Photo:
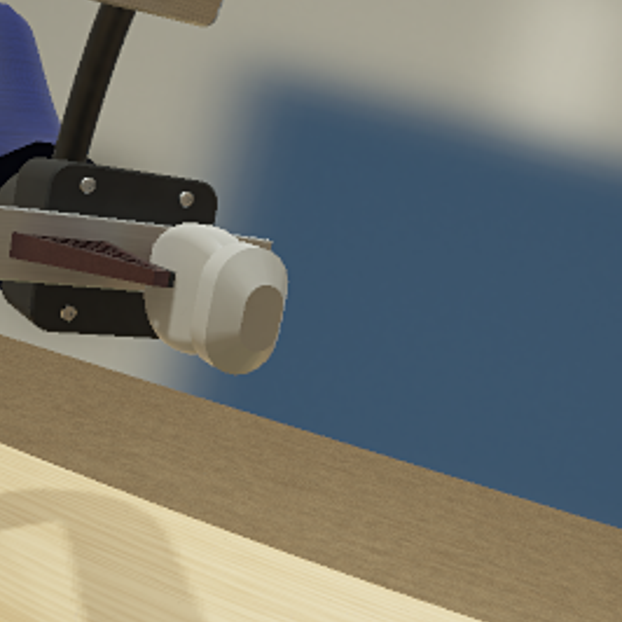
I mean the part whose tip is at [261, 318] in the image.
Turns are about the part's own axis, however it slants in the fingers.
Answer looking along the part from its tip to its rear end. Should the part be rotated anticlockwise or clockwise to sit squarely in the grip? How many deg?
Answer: anticlockwise, 1 degree
